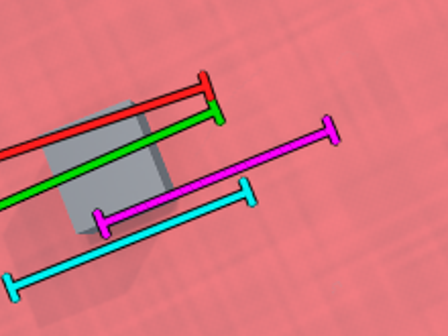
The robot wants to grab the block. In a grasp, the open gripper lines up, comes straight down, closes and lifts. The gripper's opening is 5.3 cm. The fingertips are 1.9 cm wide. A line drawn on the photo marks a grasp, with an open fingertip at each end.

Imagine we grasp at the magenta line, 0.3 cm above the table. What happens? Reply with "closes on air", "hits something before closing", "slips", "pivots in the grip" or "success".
hits something before closing
